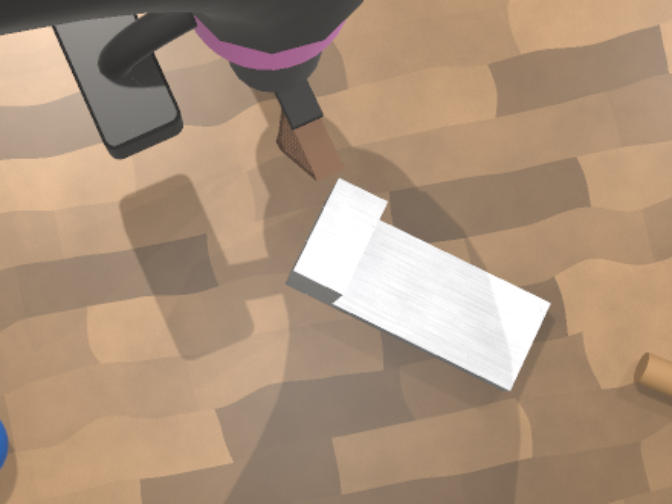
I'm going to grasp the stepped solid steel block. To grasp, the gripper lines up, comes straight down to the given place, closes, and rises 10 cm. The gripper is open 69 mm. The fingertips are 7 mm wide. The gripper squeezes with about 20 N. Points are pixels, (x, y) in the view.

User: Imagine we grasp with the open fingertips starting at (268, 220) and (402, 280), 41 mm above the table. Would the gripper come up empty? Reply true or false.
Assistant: false
